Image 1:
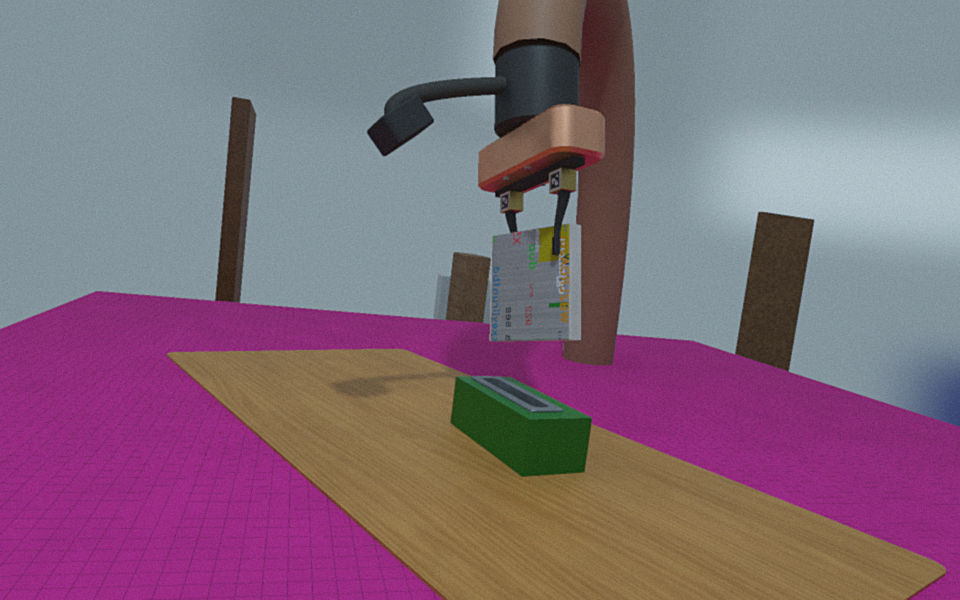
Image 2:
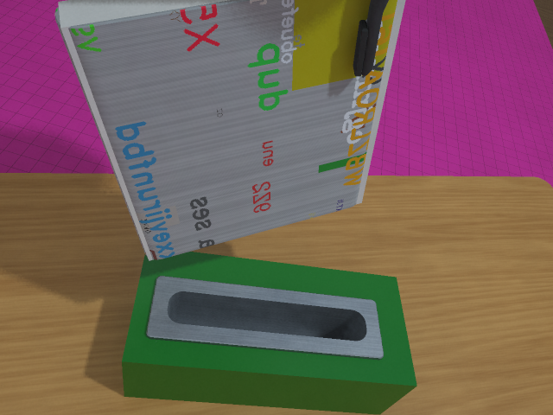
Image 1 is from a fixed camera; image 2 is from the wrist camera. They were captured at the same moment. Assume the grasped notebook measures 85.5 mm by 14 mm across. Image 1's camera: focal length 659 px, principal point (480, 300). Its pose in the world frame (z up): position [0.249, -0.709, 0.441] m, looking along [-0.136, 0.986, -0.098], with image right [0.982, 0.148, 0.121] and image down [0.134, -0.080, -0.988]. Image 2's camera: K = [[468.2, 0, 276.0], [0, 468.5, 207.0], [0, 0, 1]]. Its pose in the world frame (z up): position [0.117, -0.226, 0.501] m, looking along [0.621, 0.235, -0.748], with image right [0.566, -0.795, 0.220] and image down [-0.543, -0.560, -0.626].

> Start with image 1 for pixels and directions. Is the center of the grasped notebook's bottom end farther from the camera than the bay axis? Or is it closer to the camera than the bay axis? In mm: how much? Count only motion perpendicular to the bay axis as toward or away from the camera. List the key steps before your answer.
Image 1: bottom at (532, 340), bay at (513, 391)
Image 2: bottom at (254, 218), bay at (270, 316)
Let g be the gap along the axis, d the offset away from image 1's camera, and s the offset to the right in image 1
s ≈ 9.6 mm
In image 1 it looks 42.6 mm out along the axis: 0.97 g + 0.23 d = 42.6
In image 2 it looks -21.5 mm across the axis (right is positive): -0.99 d + 0.17 s = -21.5
Solving: g = 38.4 mm, d = 23.4 mm
Answer: 23.4 mm farther
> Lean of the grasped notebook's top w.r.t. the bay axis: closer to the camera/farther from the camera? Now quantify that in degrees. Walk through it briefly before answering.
If it were straight, the grasped notebook would be seen about 81° from end-on
It's seen about 92° from end-on
Its top leans 92 - 81 = 11° farther from the camera, so its bottom points closer to the camera
Answer: 11° farther
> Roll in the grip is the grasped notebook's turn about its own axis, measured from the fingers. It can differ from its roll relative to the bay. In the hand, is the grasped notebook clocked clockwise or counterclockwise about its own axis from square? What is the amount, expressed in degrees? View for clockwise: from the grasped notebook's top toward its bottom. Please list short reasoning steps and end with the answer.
Across its bottom, its midline runs from (493, 341) to (576, 339)
Square in the fingers, that would run from (506, 341) to (562, 339)
So it's rolled about 19° counterclockwise
Answer: 19° counterclockwise
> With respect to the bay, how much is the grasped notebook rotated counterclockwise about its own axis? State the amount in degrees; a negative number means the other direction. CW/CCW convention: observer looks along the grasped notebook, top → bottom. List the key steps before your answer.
Across its bottom, its midline runs from (493, 341) to (576, 339)
Matched to the bay, that would run from (506, 341) to (562, 339)
So it's rolled about 19° counterclockwise
Answer: 19
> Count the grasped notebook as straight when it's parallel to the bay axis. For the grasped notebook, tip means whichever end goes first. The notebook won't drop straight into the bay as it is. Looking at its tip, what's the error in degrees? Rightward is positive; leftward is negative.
+7°
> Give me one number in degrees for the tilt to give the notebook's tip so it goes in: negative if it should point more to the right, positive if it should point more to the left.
+7°
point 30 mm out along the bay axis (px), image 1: (518, 353)
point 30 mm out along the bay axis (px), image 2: (287, 280)
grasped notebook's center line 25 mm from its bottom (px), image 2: (252, 174)
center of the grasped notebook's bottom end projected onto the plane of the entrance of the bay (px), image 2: (238, 270)
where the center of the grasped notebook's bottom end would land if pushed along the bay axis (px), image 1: (526, 386)
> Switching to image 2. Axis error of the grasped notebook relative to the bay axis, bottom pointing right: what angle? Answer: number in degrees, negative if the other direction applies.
12
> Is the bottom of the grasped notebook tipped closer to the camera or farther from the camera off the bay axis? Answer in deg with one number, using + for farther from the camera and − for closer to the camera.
4
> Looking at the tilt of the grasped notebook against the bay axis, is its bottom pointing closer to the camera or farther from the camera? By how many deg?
4° farther
